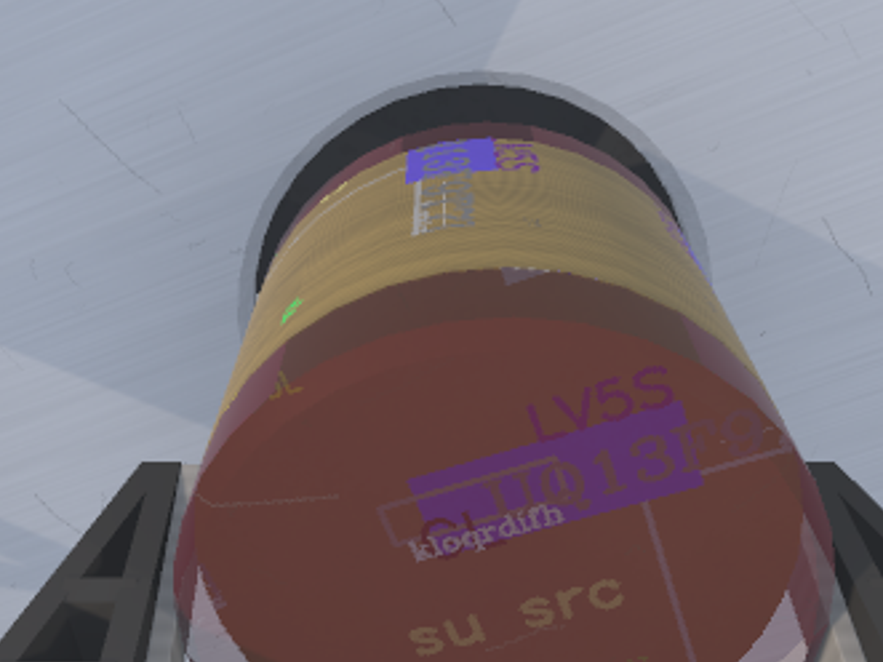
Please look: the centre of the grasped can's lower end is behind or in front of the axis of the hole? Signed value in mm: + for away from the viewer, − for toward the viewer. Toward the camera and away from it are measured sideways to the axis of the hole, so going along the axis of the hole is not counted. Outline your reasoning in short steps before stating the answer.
Leading end at [478, 339], hole at [474, 319]
Gap along the axis ≈ 7.6 mm
Pushed straight in, it lands at [474, 321]
Its miss has a component of 2.1 px away from the viewer
Scale that way ≈ 6.33 px/mm
Offset = 2.1 / 6.33 = 0.3 mm
Answer: 0.3

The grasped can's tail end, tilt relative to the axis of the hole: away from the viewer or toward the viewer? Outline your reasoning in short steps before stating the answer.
If it were straight, the grasped can would be seen about 21° from end-on
It's seen about 26° from end-on
Its tail end leans 26 - 21 = 5° away from the viewer, so its leading end points toward the viewer
Answer: Away

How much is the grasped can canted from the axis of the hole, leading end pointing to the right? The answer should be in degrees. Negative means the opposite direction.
4

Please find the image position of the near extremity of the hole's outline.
[424, 94]

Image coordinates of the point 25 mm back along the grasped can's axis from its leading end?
[484, 426]

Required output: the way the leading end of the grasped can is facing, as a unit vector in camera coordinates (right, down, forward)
[0.04, -0.53, 0.85]

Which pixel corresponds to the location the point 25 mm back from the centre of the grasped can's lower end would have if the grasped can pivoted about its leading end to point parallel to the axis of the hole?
[493, 409]

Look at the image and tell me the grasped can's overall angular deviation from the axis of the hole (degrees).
6

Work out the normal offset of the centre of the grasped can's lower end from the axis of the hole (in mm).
0.3
